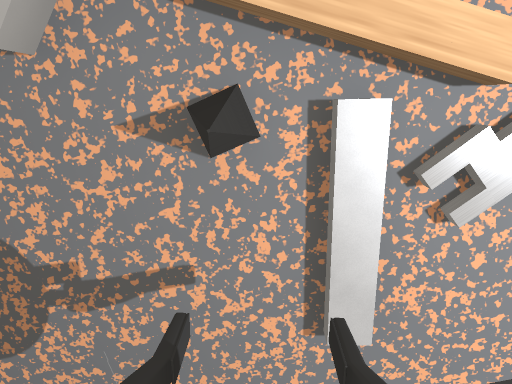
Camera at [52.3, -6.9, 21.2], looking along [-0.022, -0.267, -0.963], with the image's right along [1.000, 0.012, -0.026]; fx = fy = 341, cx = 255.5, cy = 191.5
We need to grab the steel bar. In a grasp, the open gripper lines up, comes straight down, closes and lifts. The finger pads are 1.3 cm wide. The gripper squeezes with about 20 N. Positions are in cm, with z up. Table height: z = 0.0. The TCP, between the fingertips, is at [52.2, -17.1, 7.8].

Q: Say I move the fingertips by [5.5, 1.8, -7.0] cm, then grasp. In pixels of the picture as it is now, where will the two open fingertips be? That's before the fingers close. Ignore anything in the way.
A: [296, 232] and [397, 235]

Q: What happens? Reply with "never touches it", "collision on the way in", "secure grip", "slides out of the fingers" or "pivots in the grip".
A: secure grip

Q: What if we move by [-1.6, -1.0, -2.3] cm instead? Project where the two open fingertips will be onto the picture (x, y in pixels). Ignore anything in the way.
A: [169, 312] and [289, 315]

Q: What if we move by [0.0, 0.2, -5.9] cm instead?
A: [209, 261] and [312, 264]

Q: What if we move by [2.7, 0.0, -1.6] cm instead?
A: [249, 306] and [377, 310]
